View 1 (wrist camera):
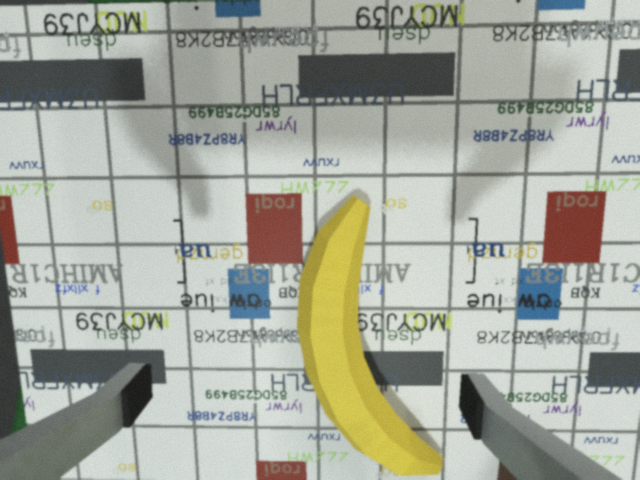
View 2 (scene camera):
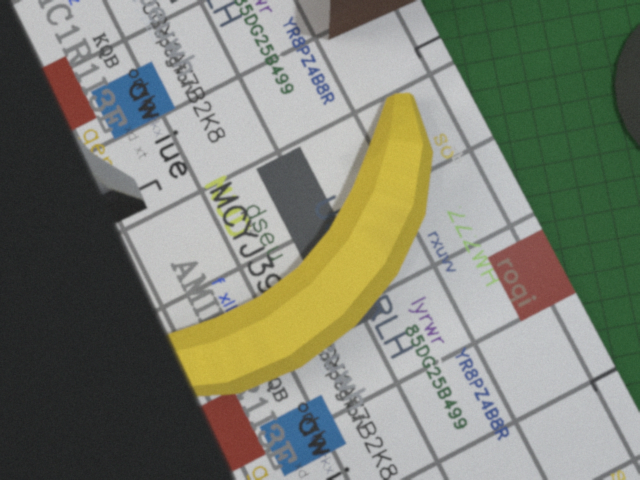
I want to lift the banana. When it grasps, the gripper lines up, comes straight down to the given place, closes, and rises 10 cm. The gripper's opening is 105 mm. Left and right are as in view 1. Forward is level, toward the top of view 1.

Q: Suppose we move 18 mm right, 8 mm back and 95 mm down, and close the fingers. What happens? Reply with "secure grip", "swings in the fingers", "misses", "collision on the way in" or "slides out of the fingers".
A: secure grip

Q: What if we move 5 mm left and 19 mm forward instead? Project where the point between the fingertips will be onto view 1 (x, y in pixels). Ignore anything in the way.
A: [289, 333]

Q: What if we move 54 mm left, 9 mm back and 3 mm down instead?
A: [153, 402]
